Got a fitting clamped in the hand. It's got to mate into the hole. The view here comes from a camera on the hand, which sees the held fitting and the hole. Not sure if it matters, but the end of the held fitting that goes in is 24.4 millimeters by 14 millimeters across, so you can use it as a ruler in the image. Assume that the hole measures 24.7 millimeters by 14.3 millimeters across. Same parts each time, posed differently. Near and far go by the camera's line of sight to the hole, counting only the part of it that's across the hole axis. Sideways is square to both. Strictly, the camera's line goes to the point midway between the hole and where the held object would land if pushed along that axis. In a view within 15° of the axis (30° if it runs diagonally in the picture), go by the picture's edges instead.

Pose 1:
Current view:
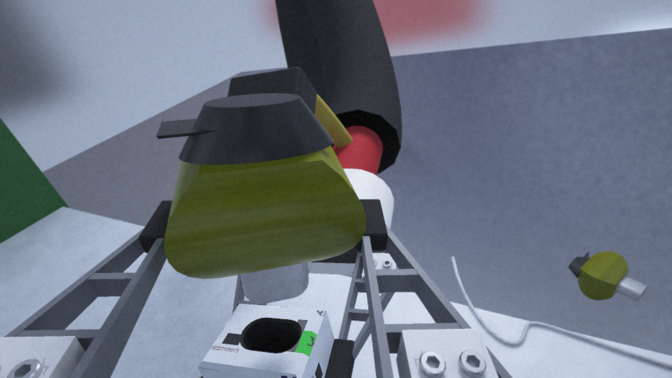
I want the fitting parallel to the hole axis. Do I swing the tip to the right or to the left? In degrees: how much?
right, 8°
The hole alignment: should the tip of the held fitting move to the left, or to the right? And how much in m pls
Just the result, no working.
left, 0.009 m
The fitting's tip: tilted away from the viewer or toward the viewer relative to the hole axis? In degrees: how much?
away, 11°
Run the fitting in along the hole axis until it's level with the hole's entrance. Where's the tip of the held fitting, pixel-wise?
[291, 328]
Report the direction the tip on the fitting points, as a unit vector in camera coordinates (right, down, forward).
[-0.01, 0.83, 0.56]

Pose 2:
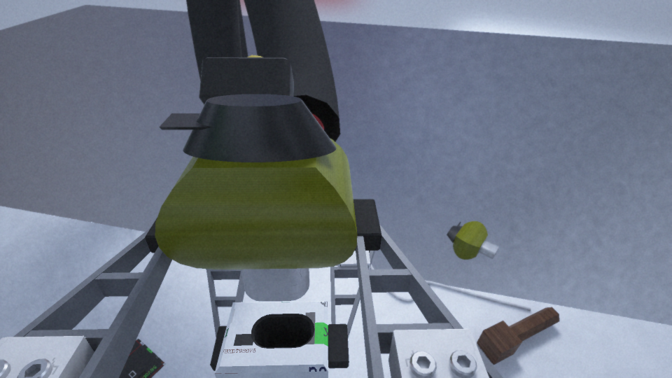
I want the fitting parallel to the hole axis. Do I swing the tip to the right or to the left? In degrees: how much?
0°
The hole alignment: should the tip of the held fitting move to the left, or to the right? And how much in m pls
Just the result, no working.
0.000 m
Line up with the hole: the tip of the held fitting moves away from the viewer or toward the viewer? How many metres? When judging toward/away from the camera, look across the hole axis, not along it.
0.000 m
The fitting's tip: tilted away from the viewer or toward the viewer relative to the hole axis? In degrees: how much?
0°
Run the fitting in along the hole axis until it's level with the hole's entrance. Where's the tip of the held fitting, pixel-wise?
[283, 330]
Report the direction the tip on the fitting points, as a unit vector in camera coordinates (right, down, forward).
[-0.01, 0.83, 0.56]

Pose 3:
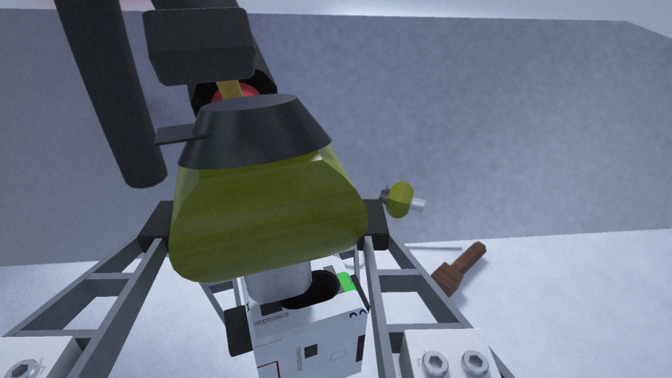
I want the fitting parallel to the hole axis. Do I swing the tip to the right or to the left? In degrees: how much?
left, 2°
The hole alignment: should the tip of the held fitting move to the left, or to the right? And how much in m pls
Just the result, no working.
right, 0.010 m
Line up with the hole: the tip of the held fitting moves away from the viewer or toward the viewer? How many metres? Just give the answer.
away, 0.002 m
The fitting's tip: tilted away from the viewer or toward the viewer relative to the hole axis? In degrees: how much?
0°
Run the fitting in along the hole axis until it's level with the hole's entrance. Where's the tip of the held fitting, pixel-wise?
[281, 295]
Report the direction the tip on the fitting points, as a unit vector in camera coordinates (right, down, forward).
[0.01, 0.81, 0.58]

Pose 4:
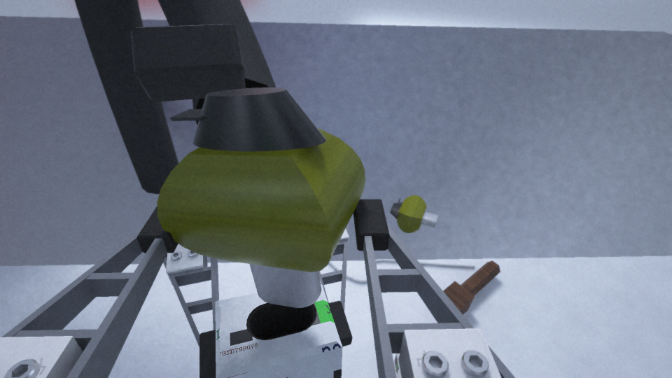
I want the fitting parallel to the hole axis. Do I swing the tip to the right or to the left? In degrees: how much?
left, 5°
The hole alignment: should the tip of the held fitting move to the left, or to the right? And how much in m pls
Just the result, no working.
left, 0.004 m
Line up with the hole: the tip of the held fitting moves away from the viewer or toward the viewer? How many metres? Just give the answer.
toward, 0.001 m
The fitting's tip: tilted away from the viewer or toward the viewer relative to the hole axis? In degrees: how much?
toward, 8°
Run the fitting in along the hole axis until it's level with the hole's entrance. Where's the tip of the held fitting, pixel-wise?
[291, 312]
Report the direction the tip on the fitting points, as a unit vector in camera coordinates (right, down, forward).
[0.11, 0.88, 0.46]

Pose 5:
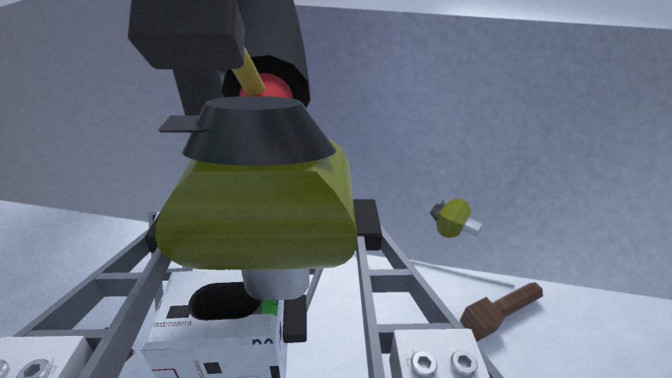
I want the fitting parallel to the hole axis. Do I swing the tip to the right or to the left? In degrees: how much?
0°
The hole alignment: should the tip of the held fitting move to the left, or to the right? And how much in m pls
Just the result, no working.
left, 0.019 m
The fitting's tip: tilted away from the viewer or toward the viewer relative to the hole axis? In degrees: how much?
0°
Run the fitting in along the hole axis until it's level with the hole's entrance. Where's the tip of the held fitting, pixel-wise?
[277, 286]
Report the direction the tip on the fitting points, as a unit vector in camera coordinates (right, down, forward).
[-0.01, 0.81, 0.59]

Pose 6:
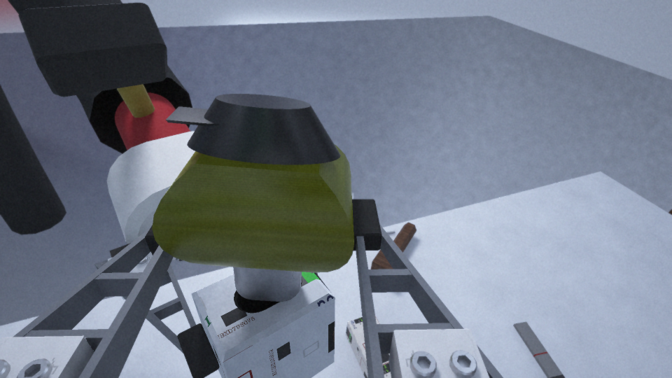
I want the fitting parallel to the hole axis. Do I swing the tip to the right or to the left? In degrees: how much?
right, 4°
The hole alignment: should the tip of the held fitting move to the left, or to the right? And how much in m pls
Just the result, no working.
0.000 m
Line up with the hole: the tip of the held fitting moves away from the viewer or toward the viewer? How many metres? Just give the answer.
0.000 m
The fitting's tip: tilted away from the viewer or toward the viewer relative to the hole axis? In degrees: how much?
away, 2°
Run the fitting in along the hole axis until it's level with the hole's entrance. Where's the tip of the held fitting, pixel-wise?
[268, 288]
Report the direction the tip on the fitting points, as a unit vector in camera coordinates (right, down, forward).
[-0.09, 0.82, 0.57]

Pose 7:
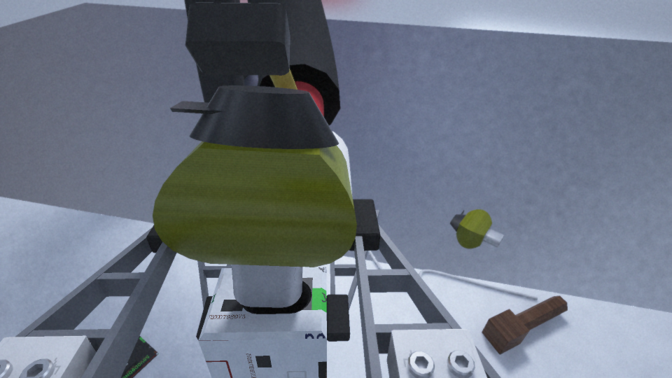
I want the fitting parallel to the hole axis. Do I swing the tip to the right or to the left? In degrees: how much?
right, 5°
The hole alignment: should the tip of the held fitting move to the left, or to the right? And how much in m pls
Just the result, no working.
right, 0.003 m
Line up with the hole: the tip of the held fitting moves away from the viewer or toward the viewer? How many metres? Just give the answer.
away, 0.002 m
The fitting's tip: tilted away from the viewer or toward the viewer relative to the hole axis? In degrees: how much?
toward, 7°
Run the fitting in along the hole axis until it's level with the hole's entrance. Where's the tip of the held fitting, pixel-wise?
[269, 301]
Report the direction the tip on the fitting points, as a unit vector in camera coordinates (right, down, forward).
[-0.07, 0.90, 0.43]

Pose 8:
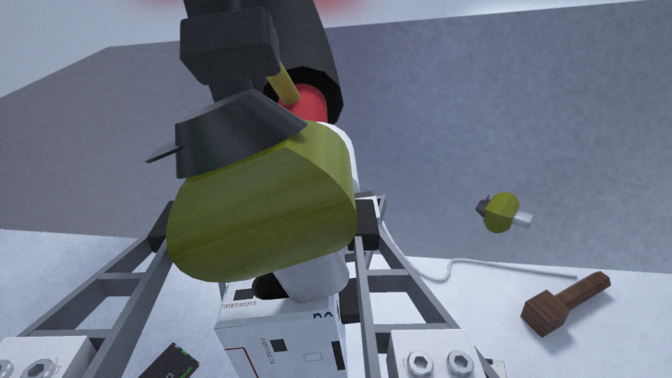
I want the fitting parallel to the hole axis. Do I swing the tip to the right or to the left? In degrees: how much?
left, 13°
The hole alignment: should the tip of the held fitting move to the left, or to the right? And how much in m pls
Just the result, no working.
left, 0.012 m
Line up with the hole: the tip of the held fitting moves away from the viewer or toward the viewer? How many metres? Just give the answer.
away, 0.010 m
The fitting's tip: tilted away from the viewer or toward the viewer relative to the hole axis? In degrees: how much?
toward, 6°
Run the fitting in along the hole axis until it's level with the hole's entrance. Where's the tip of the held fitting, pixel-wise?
[321, 290]
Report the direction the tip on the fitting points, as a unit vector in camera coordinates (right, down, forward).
[0.37, 0.79, 0.48]
